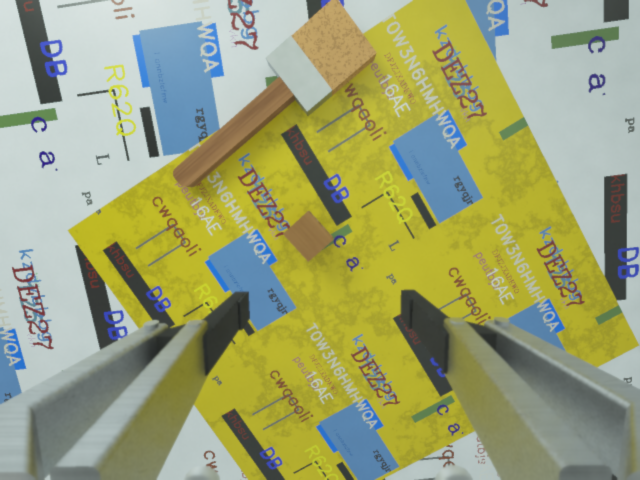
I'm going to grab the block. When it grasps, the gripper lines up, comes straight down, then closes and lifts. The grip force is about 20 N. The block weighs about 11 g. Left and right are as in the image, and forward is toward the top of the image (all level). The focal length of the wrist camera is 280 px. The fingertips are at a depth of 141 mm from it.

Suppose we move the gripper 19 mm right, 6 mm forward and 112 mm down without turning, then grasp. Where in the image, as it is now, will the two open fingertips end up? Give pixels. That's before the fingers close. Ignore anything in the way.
(303, 254) and (388, 253)

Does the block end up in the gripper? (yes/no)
no
